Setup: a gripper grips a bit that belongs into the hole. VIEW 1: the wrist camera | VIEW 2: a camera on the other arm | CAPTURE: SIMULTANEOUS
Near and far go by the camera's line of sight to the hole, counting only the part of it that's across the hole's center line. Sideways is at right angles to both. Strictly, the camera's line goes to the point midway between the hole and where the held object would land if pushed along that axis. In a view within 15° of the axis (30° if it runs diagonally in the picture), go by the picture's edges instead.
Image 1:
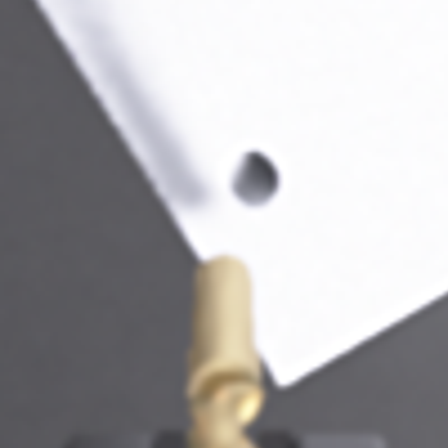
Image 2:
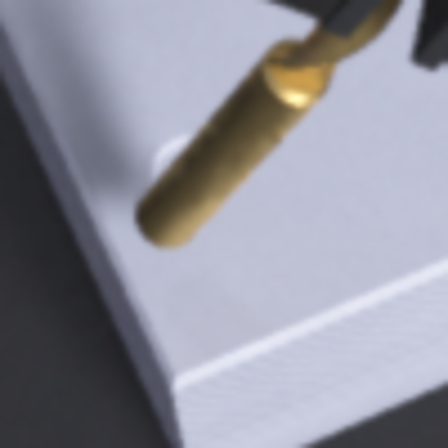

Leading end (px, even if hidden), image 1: (224, 278)
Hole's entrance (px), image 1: (250, 177)
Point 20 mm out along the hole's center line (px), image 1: (175, 218)
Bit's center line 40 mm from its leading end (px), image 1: (225, 402)
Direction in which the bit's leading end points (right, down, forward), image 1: [0.00, -0.20, 0.98]
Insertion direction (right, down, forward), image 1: [0.40, -0.19, 0.90]
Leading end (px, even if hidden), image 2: (163, 221)
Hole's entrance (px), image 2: (190, 168)
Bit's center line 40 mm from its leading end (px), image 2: (305, 61)
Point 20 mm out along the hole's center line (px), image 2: (174, 75)
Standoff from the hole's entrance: 7.3 mm
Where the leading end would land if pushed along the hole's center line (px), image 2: (169, 252)
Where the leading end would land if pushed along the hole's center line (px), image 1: (250, 261)
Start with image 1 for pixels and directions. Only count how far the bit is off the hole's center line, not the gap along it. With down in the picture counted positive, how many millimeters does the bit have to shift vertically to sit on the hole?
-8.2 mm
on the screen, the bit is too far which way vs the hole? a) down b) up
a
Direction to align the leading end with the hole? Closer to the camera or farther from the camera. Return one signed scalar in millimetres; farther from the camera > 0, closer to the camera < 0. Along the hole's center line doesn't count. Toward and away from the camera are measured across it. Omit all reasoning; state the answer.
-5.6
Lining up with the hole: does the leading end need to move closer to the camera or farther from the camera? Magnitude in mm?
Closer, 5.6 mm
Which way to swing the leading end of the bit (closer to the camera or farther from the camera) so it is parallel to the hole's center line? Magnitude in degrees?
Closer, 20 degrees
